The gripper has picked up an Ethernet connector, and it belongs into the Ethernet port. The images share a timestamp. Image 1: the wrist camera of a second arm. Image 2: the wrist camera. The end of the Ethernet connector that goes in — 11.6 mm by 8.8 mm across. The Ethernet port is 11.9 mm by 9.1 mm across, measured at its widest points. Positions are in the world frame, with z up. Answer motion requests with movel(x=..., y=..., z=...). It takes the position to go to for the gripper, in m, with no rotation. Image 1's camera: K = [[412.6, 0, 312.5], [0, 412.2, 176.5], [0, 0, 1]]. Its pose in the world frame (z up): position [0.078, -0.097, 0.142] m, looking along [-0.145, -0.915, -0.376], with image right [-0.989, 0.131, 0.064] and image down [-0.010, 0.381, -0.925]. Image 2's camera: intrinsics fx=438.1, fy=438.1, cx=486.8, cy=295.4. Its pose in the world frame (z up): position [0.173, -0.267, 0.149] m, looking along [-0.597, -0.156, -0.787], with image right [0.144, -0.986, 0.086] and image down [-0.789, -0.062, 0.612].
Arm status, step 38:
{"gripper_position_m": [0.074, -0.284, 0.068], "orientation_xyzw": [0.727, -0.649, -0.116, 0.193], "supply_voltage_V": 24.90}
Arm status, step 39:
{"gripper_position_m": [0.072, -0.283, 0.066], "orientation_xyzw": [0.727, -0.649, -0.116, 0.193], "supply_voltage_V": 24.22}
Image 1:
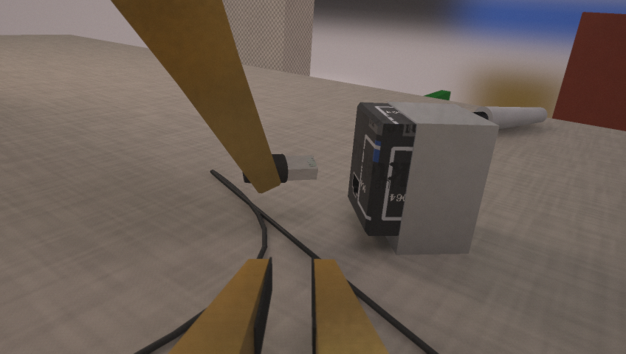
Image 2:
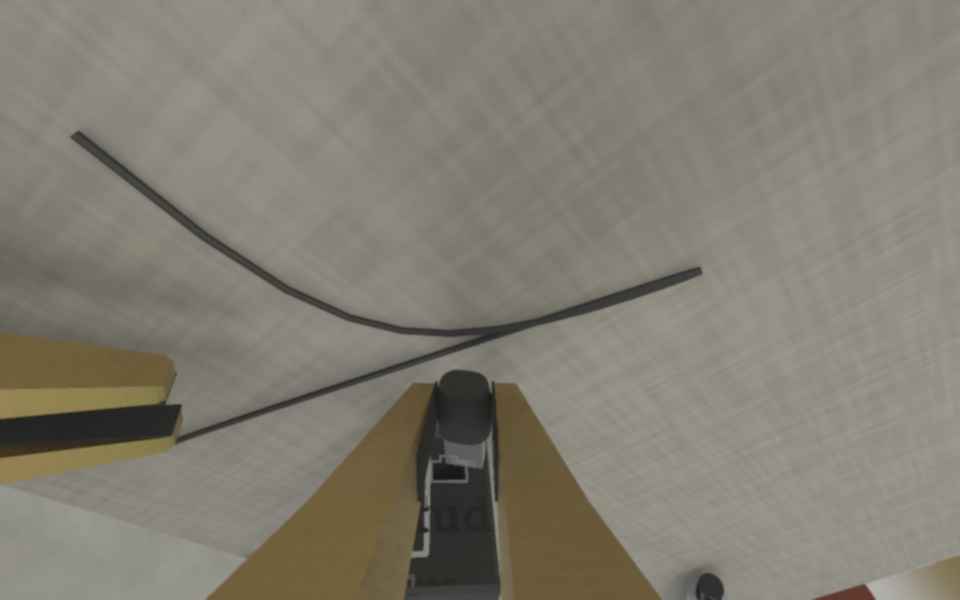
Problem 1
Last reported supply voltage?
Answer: 24.22 V
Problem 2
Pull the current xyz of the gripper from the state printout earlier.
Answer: [0.072, -0.283, 0.066]
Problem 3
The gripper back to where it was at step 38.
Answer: movel(x=0.074, y=-0.284, z=0.068)
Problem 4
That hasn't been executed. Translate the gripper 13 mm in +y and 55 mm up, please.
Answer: movel(x=0.072, y=-0.270, z=0.121)
